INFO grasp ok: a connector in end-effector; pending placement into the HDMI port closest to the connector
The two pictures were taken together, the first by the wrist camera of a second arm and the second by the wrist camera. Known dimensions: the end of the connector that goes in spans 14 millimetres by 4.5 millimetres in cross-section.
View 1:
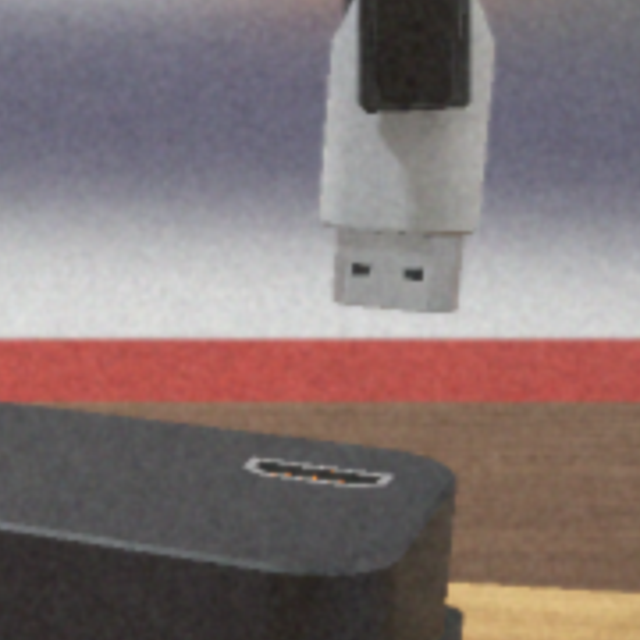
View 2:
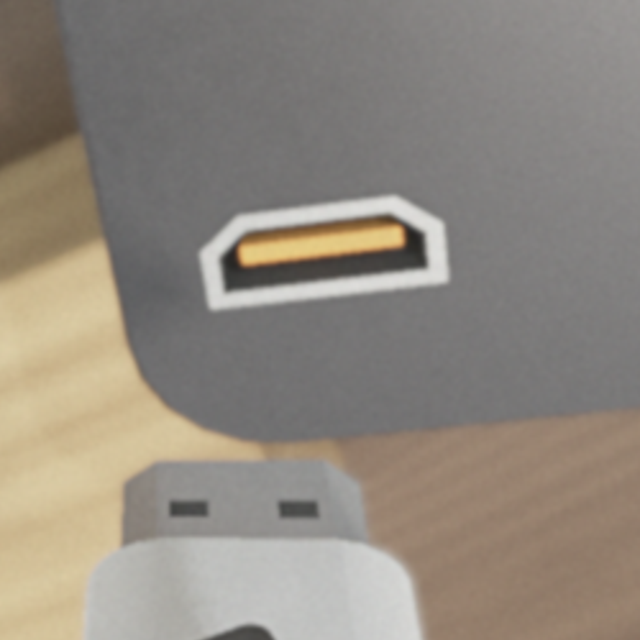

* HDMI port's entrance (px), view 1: (315, 473)
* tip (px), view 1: (390, 307)
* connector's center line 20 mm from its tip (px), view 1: (405, 133)
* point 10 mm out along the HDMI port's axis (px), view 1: (320, 392)
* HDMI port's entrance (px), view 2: (321, 251)
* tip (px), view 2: (239, 484)
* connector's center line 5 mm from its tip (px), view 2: (243, 547)
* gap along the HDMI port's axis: 20.3 mm
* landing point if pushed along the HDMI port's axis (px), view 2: (232, 299)
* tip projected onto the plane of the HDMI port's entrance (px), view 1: (378, 475)
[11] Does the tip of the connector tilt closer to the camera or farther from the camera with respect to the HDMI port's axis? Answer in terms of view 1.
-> closer
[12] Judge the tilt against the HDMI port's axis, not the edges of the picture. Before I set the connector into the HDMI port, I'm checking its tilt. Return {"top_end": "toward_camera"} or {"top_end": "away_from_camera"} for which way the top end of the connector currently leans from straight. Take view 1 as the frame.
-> {"top_end": "away_from_camera"}
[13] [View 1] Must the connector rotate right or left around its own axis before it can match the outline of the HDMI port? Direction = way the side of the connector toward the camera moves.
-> right
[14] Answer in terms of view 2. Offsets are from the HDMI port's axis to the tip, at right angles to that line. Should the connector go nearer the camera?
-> Yes
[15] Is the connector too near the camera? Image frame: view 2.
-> No
